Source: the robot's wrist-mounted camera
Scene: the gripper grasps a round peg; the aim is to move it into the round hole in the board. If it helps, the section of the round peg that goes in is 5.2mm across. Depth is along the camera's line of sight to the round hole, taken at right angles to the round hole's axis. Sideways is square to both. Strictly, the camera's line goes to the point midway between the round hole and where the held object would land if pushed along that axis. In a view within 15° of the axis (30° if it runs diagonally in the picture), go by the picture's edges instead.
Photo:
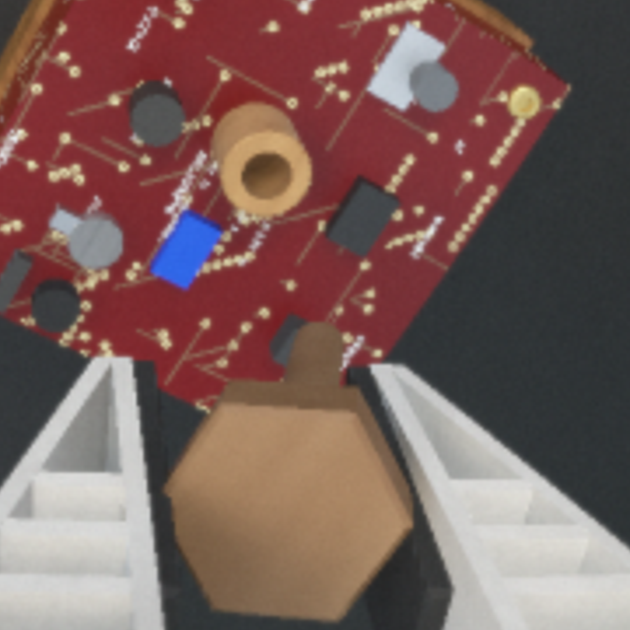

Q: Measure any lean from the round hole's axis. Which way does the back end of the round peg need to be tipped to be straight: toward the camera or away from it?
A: The back end needs to be tipped away from the camera.

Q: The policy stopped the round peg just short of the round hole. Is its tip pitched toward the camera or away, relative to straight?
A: Its tip is pitched away from the camera.

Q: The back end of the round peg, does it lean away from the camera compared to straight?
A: No

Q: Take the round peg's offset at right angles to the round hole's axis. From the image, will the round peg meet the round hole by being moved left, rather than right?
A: No

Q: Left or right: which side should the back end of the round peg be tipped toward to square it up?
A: Right
